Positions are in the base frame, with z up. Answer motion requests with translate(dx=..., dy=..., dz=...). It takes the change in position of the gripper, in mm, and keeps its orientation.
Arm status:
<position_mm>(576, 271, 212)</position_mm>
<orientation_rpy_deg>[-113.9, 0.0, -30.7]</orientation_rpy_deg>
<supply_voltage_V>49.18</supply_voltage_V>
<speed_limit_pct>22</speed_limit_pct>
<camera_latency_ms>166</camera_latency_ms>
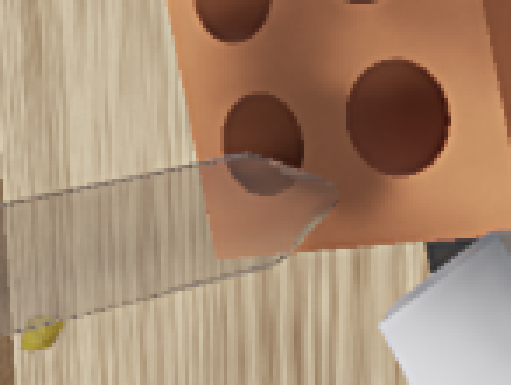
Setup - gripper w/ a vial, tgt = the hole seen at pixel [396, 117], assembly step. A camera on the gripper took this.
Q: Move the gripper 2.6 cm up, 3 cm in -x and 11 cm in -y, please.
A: translate(dx=-30, dy=-110, dz=26)
